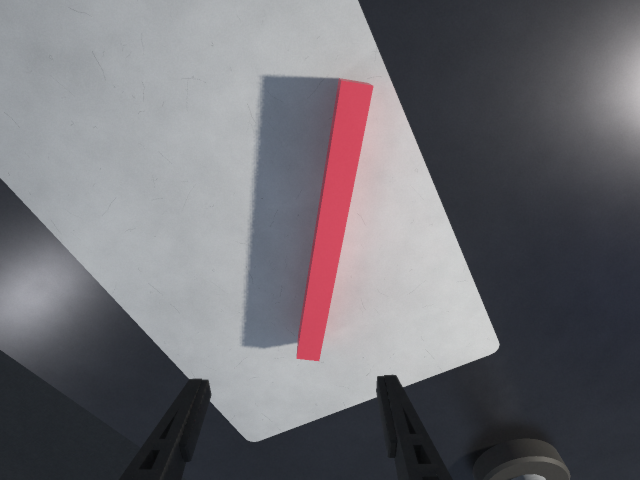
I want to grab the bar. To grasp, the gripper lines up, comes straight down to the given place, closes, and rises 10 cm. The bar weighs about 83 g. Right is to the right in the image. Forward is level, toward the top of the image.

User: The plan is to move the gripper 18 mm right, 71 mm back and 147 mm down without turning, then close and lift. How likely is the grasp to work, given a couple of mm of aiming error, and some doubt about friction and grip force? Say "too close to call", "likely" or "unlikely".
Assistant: likely

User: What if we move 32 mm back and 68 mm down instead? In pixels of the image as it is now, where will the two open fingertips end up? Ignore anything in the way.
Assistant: (250, 330) and (354, 328)

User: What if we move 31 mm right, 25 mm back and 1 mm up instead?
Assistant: (304, 439) and (458, 436)

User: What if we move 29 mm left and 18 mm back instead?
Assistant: (134, 423) and (291, 420)

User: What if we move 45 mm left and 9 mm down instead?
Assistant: (90, 368) and (246, 365)

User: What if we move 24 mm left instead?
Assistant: (139, 387) and (306, 384)

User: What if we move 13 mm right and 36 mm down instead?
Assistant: (263, 319) and (395, 316)

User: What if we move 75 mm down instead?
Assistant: (247, 271) and (355, 269)

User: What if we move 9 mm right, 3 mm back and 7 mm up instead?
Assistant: (233, 410) and (406, 407)
